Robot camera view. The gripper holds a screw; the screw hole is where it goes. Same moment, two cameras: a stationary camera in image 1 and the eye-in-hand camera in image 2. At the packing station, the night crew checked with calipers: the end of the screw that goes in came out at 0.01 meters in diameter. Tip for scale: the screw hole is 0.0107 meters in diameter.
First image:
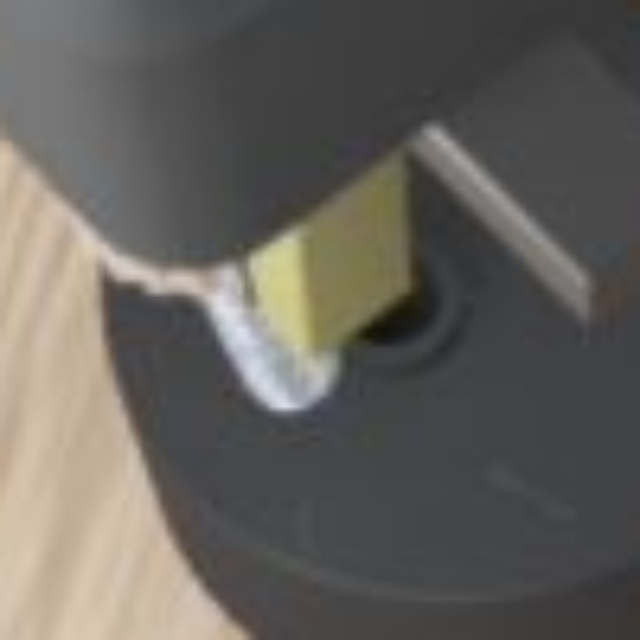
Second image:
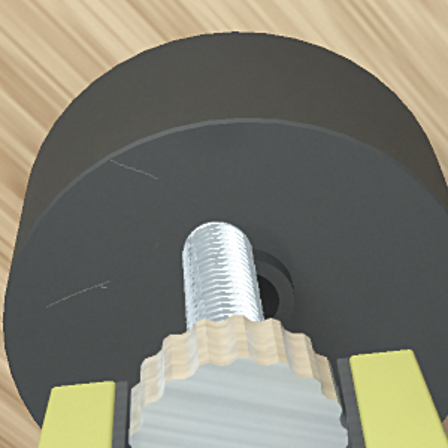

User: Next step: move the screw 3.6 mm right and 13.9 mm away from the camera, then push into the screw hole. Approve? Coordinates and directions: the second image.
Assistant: Not yet. Swing the screw's tail end 5° away from the camera, pivoting on its leading end. Then make that move, and push it straight in.
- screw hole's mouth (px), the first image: [389, 299]
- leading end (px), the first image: [293, 365]
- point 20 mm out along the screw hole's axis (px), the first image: [372, 206]
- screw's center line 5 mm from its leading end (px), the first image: [283, 345]
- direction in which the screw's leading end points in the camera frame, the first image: [0.07, 0.40, 0.91]
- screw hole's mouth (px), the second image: [244, 302]
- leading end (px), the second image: [216, 251]
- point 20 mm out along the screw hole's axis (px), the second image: [250, 379]
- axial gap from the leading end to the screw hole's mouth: 7.8 mm
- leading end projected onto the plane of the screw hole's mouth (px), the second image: [215, 224]
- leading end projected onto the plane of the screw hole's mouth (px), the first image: [301, 399]
